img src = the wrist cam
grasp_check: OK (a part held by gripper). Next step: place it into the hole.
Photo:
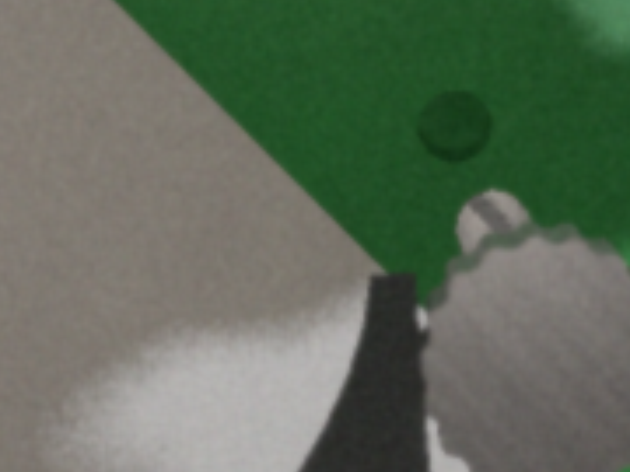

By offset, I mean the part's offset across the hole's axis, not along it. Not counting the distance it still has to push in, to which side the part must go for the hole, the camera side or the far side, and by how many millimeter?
To the camera side, 4.0 mm.

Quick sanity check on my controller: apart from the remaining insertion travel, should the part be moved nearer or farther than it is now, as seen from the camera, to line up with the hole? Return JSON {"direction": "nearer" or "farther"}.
{"direction": "nearer"}

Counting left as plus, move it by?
2.0 mm

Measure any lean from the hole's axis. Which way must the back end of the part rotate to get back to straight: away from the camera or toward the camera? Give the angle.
Away from the camera, 11°
